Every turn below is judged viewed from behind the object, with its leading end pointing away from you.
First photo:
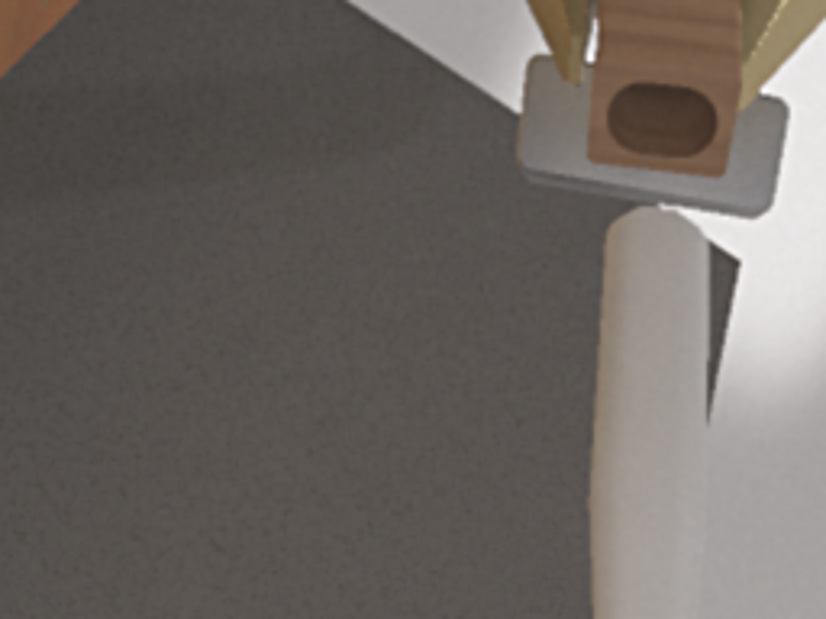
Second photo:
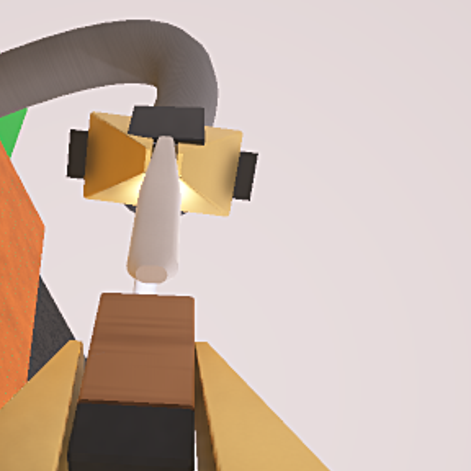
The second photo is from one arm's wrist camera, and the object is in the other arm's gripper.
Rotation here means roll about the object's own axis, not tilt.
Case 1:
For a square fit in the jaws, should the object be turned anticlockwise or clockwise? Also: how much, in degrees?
5.3° anticlockwise
